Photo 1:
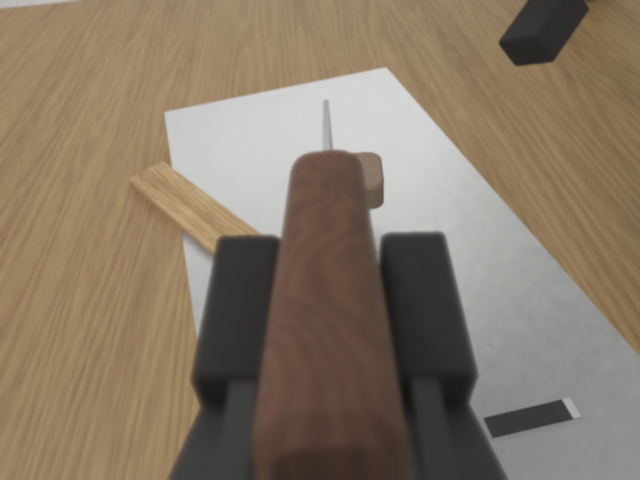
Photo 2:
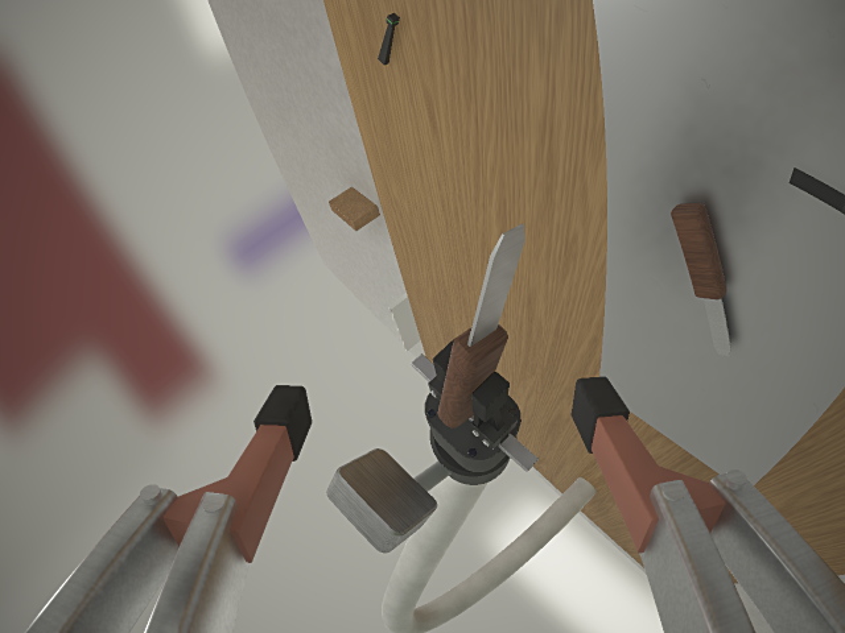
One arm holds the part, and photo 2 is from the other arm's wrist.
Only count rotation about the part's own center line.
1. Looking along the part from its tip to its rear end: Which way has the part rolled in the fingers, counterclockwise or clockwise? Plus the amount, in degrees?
4° clockwise
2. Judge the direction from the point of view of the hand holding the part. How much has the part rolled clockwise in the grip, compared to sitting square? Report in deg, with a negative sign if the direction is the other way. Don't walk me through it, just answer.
-4
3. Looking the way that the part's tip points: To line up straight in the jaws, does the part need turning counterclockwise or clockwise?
clockwise
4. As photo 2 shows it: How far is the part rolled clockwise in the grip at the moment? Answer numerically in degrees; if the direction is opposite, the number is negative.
4
